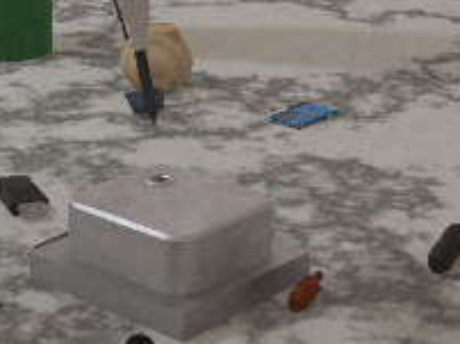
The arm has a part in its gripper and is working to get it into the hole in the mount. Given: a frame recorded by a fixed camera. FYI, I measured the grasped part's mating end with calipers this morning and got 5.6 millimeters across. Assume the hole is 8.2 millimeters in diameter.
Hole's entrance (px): (159, 178)
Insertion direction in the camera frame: [0.00, 0.99, 0.14]
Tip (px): (154, 125)
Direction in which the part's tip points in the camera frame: [0.19, 0.95, 0.24]
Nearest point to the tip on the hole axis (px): (160, 127)
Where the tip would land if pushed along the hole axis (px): (154, 175)
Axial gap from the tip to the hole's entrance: 24.3 mm
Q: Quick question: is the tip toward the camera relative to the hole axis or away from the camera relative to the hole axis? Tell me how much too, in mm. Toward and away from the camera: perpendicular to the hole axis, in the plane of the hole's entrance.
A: Hard to tell from this view: probably between 7.0 mm toward and 6.0 mm away. A closer look or another angle would help.
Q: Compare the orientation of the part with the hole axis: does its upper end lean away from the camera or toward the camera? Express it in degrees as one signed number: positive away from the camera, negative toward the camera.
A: -7
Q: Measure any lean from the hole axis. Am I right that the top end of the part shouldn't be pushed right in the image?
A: No
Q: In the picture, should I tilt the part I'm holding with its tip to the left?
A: Yes
